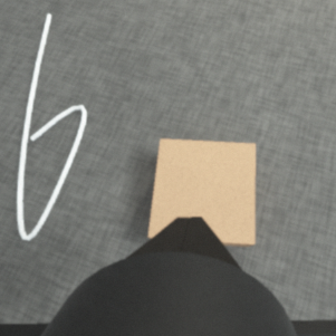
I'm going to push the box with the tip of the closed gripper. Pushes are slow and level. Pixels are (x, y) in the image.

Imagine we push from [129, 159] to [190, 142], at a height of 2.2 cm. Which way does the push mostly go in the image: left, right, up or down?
right

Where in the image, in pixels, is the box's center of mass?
[204, 193]

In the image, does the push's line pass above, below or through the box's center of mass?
Above it

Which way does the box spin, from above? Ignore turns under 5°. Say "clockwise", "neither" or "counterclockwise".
clockwise
